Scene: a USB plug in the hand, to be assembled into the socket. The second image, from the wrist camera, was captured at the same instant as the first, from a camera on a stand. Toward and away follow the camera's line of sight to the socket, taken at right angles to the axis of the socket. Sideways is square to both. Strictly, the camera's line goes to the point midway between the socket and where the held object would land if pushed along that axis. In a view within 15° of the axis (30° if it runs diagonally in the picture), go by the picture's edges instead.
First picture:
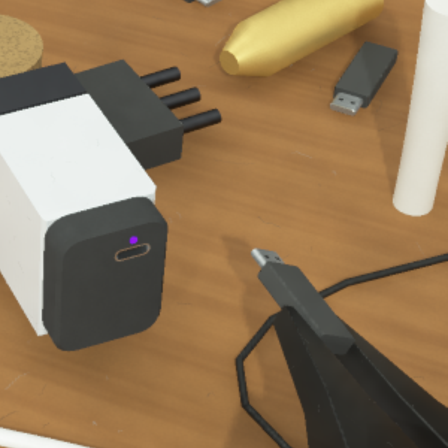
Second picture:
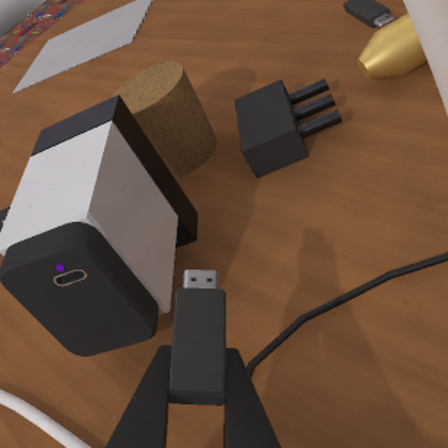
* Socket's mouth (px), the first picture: (132, 252)
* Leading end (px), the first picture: (263, 253)
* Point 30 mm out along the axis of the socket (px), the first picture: (187, 333)
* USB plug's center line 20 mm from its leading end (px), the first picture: (303, 305)
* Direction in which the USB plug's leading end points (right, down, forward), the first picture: [-0.30, -0.60, 0.74]
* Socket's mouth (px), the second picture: (70, 277)
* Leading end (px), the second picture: (201, 273)
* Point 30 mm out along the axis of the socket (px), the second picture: (47, 375)
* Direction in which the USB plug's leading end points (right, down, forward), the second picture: [0.01, -0.60, 0.80]
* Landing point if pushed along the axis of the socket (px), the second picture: (202, 256)
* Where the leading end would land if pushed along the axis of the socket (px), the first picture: (252, 239)
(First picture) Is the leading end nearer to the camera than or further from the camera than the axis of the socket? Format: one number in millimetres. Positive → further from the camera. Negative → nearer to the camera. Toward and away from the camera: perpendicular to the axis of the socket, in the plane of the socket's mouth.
22.6
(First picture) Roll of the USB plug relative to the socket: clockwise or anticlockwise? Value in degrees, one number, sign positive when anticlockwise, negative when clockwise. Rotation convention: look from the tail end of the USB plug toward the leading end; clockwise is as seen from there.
-28.8
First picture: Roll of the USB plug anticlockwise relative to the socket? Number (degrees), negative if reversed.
-28.8
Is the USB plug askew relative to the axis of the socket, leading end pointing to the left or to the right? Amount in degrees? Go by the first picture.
0.0°
